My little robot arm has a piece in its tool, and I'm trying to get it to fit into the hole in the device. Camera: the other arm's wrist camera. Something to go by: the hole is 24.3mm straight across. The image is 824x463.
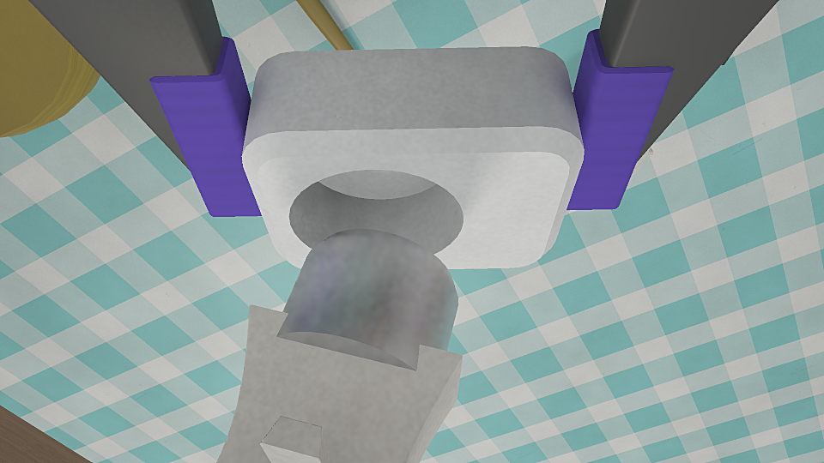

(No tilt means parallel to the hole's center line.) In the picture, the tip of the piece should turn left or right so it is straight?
left

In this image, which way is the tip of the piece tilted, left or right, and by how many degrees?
Right, 15.8 degrees

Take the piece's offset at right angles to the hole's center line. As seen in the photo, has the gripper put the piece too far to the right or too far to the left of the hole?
It has put it too far to the right.

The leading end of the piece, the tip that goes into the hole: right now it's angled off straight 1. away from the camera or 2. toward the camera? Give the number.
1

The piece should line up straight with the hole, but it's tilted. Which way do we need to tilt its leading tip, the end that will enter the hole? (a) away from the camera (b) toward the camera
b

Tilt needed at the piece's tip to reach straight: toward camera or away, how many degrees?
Toward, 3.6°

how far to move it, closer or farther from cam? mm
closer, 1.5 mm
